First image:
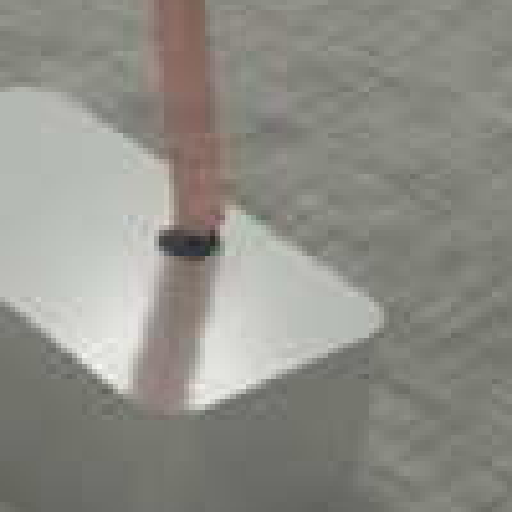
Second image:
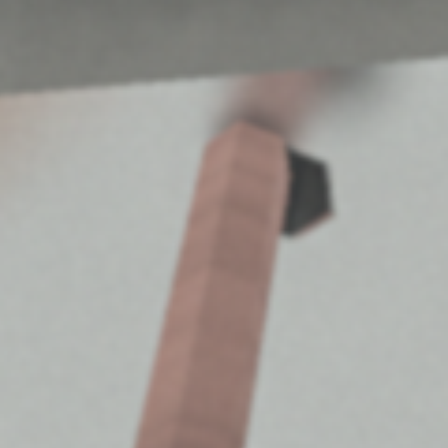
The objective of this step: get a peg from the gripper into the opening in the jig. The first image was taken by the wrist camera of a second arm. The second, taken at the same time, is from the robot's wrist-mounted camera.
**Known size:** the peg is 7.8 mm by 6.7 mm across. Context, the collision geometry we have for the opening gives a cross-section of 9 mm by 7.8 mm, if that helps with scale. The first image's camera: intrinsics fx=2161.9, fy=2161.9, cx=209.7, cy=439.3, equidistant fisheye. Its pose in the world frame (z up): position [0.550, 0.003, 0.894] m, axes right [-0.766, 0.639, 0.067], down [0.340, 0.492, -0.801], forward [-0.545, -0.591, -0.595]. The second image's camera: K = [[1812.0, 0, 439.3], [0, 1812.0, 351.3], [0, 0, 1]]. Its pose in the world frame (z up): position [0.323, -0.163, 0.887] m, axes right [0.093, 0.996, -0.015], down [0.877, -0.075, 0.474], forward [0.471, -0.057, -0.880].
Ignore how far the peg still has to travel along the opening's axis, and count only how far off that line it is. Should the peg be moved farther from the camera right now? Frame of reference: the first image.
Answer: No

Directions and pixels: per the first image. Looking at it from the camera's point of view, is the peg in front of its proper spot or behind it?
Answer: behind

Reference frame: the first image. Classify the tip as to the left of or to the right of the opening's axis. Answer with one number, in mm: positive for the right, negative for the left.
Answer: 1.2

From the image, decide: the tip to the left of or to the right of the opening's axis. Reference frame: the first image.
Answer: Right

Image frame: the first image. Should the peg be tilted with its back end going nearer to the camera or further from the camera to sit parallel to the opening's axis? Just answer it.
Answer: Further

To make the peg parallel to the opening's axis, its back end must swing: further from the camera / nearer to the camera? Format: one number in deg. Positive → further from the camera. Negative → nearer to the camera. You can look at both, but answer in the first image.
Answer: 6

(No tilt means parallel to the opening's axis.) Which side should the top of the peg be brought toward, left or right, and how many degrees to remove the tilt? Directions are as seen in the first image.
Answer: Right, 8°
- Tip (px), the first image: (200, 219)
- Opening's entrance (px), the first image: (189, 241)
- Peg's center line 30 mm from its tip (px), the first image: (180, 32)
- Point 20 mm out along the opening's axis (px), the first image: (198, 111)
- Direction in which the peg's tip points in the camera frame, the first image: [0.08, 0.74, 0.66]
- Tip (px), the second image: (247, 158)
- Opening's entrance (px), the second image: (283, 193)
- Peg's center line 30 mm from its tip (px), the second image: (204, 378)
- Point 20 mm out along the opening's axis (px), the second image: (260, 295)
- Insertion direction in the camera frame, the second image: [0.01, -0.47, 0.88]
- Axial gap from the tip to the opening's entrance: 0.9 mm
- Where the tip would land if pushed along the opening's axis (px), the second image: (248, 154)
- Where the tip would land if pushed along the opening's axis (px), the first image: (199, 225)

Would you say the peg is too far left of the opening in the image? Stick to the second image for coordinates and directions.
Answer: Yes
